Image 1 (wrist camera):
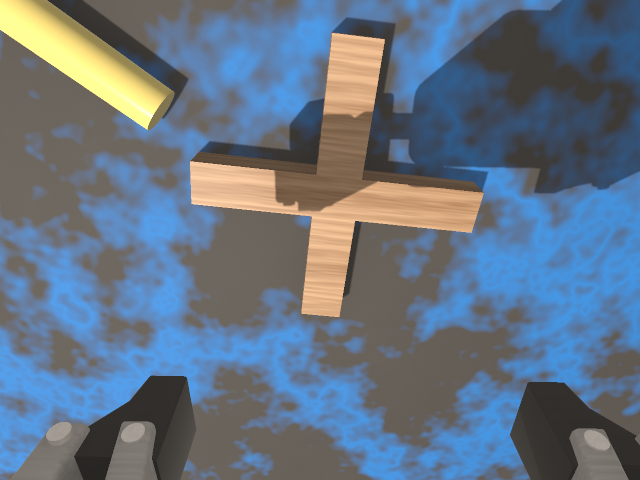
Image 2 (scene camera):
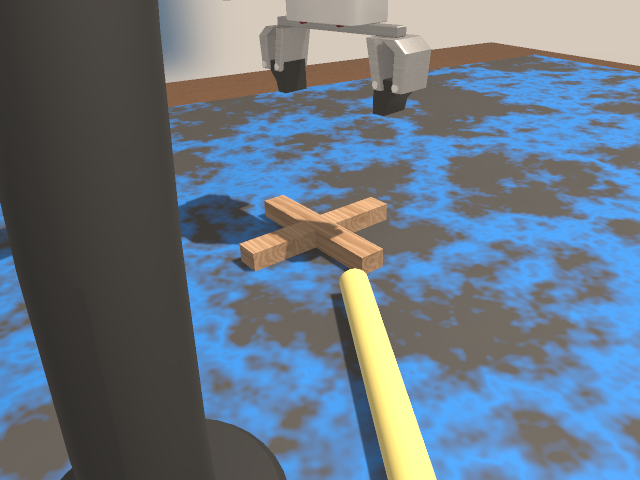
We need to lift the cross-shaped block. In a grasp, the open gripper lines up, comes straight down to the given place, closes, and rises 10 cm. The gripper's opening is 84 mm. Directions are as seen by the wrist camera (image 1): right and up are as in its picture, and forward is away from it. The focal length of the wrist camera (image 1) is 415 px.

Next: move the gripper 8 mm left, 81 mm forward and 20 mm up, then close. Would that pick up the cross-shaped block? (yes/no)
no

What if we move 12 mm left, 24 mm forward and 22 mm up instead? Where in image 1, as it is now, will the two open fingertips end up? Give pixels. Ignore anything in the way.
[179, 306] and [445, 310]

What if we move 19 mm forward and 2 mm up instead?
[211, 373] and [487, 377]
